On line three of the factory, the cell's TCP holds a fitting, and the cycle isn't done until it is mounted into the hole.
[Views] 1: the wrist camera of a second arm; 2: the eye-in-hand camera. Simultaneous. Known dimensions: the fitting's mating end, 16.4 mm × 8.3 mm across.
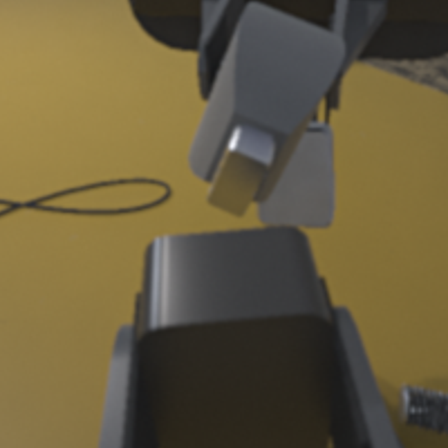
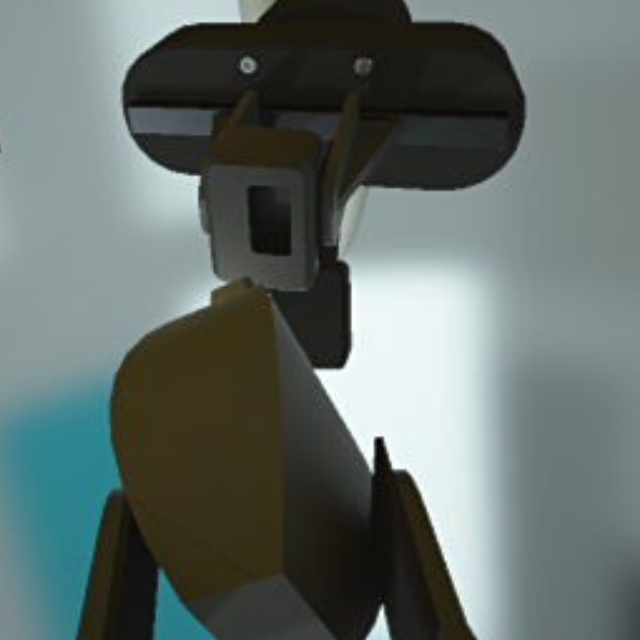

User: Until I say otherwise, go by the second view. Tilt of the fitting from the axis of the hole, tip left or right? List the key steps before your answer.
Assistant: Tip at (247, 312)
50 mm back along its center line: (268, 593)
If it were straight, that would be at (147, 585)
The difference has a component of 115.3 px right
At about 8.67 px/mm, that's 115.3 / 8.67 = 13.3 mm
Its tail end leans asin(13.3 / 50) = 15° that way, so its tip points left
Answer: Left
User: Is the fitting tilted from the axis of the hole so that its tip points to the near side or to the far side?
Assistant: Far side
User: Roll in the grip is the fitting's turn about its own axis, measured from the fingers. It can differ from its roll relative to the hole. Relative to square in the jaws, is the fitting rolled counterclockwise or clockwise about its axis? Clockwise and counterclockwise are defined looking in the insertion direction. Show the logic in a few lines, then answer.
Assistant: Across its tip, its midline runs from (229, 320) to (266, 304)
Square in the fingers, that would run from (226, 314) to (268, 311)
So it's rolled about 23° counterclockwise
Answer: Counterclockwise
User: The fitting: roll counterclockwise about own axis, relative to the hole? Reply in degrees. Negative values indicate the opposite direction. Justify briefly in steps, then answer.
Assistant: Across its tip, its midline runs from (229, 320) to (266, 304)
Matched to the hole, that would run from (226, 314) to (268, 311)
So it's rolled about 23° counterclockwise
Answer: 23
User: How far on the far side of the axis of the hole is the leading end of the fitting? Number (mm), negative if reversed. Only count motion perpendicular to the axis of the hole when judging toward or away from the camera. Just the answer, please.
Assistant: 6.0
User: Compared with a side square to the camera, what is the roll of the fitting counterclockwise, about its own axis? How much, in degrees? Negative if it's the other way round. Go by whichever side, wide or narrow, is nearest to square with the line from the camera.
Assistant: 23
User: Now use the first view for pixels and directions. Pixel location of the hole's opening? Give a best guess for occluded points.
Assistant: (249, 307)
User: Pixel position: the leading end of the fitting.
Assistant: (236, 184)
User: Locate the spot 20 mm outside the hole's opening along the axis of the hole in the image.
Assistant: (237, 217)
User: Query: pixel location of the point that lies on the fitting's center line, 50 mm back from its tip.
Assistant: (273, 62)
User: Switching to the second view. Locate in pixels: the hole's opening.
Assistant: (269, 221)
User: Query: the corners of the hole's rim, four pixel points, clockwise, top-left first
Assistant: (246, 184), (290, 187), (291, 257), (250, 253)
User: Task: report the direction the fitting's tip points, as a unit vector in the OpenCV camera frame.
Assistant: [-0.02, -0.47, 0.88]
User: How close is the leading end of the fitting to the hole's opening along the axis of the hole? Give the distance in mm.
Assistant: 22.3 mm
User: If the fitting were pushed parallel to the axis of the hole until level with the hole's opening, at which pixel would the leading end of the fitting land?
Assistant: (272, 246)
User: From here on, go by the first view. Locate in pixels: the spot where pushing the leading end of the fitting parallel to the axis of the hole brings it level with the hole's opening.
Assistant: (249, 280)
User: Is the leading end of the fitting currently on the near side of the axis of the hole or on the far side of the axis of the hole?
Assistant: Near side
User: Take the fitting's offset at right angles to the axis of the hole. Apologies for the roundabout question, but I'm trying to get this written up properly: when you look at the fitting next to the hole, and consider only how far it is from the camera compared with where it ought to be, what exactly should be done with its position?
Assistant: Move it farther from the camera
